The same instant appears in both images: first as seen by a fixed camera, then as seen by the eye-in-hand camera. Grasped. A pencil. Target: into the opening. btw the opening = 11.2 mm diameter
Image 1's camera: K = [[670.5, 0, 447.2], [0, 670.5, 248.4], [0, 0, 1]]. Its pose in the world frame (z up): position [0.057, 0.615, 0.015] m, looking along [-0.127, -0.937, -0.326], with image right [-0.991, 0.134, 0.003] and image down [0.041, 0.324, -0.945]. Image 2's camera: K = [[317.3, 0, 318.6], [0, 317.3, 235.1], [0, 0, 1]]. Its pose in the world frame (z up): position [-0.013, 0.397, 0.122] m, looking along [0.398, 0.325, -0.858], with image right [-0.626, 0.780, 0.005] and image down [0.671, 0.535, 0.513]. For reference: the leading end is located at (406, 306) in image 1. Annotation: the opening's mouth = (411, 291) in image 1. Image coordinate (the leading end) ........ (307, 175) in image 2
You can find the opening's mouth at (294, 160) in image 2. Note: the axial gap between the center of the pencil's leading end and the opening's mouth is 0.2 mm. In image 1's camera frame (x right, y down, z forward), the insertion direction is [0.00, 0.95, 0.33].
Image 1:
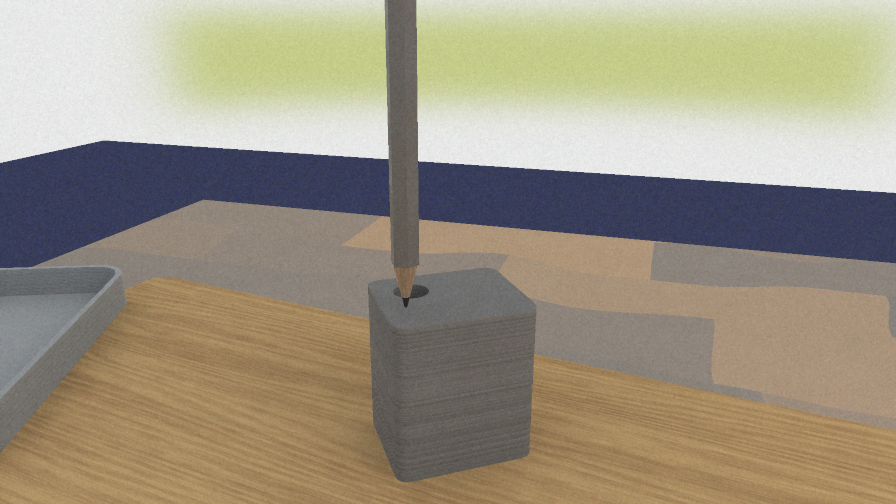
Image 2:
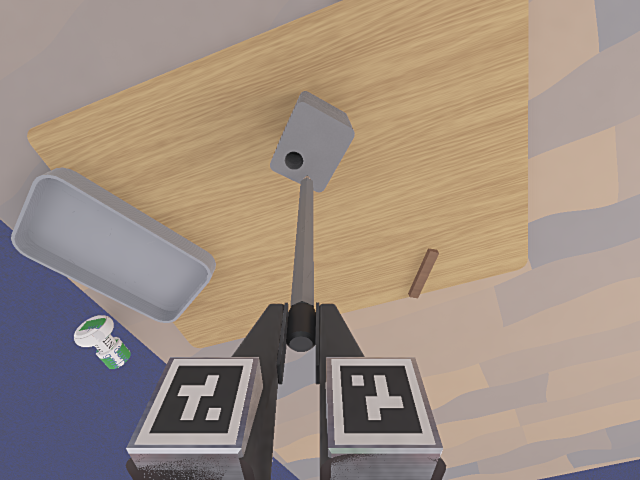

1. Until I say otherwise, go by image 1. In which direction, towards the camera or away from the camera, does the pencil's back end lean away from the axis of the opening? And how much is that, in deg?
1 degree towards
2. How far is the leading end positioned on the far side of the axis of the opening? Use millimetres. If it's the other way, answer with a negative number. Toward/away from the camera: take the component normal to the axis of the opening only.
-12.2
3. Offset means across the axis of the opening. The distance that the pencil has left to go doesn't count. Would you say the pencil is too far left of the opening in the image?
Yes
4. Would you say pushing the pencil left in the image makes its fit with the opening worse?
Yes
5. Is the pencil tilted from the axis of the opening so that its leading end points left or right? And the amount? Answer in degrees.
0 degrees
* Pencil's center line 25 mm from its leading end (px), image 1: (404, 225)
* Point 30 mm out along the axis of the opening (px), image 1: (409, 197)
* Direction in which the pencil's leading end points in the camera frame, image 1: [0.00, 0.94, 0.34]
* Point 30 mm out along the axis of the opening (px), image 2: (290, 178)
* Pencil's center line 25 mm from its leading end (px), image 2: (306, 192)
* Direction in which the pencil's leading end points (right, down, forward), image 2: [-0.02, -0.52, 0.85]
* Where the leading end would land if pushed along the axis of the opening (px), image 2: (307, 175)
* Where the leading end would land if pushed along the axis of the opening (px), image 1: (406, 307)
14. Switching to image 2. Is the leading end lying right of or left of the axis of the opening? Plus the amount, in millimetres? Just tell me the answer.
9.2 mm right
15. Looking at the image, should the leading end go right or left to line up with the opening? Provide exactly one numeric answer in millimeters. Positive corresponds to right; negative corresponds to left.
-9.2
